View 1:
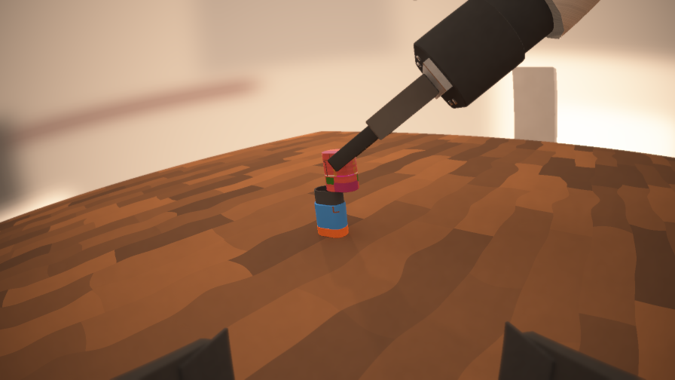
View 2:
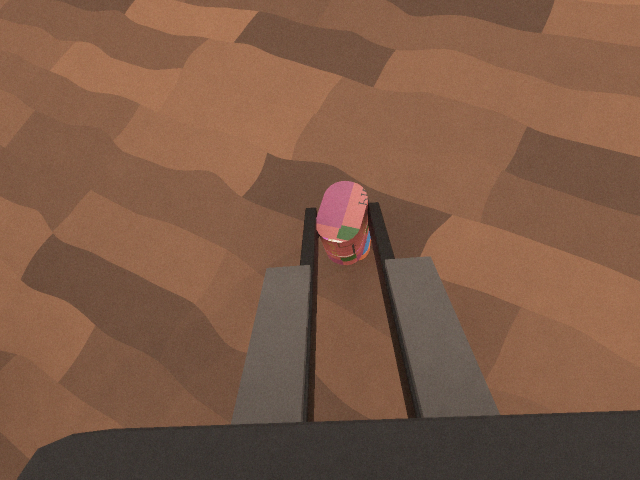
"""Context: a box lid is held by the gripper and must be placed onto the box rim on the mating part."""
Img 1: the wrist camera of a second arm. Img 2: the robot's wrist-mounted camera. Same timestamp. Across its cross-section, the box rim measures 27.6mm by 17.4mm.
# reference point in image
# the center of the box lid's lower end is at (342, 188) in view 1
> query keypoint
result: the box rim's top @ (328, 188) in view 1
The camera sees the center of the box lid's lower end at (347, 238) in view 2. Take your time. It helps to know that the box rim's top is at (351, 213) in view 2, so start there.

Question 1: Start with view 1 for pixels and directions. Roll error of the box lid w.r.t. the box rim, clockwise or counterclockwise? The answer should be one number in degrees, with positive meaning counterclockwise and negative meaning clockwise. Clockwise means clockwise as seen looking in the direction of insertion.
-3
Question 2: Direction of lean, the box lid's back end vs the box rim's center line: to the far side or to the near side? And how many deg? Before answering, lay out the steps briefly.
If it were straight, the box lid would be seen about 73° from end-on
It's seen about 74° from end-on
Its back end leans 74 - 73 = 1° to the far side, so its bottom points to the near side
Answer: 1 degree to the far side
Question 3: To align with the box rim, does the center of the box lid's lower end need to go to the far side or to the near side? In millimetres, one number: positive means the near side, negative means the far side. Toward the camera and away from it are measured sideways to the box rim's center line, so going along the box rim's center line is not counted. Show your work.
View 1: bottom at (342, 188), box rim at (328, 188)
View 2: bottom at (347, 238), box rim at (351, 213)
Let g be the gap along the axis, d the offset away from view 1's camera, and s the offset to the right in view 1
s ≈ 13.3 mm
In view 1 it looks -1.6 mm out along the axis: 0.96 g + 0.28 d - 0.01 s = -1.6
In view 2 it looks -4.5 mm across the axis (right is positive): 0.98 d + 0.21 s = -4.5
Solving: g = 0.6 mm, d = -7.4 mm
Answer: -7.4
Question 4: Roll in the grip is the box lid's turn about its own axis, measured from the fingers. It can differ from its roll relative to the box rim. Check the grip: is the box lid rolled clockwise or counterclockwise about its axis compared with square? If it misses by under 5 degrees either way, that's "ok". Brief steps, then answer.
Across its bottom, its midline runs from (329, 187) to (357, 189)
Square in the fingers, that would run from (326, 189) to (359, 187)
So it's rolled about 20° clockwise
Answer: clockwise
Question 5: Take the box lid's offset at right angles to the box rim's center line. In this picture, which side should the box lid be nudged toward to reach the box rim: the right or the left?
It should be nudged toward the left.
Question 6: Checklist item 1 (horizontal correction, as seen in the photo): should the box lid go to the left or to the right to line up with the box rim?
Left
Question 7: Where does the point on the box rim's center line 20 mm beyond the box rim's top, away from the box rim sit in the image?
(325, 167)
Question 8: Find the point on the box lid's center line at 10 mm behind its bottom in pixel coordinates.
(341, 178)
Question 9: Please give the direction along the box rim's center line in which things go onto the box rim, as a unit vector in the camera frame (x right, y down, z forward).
[0.10, 0.95, 0.29]
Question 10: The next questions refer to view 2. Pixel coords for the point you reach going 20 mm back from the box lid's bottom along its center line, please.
(344, 223)
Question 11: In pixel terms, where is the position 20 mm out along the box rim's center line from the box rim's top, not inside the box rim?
(348, 197)
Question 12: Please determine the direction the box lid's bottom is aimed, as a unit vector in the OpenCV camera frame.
[0.16, 0.36, 0.92]
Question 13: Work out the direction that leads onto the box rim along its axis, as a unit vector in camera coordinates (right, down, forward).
[0.17, 0.33, 0.93]
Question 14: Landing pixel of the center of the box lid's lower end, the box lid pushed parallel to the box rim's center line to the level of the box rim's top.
(347, 238)
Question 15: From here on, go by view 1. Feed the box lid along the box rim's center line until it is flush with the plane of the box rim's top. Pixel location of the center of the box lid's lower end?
(343, 189)
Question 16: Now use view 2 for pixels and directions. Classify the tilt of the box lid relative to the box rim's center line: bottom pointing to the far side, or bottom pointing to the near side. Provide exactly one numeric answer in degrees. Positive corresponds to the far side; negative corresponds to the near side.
-2
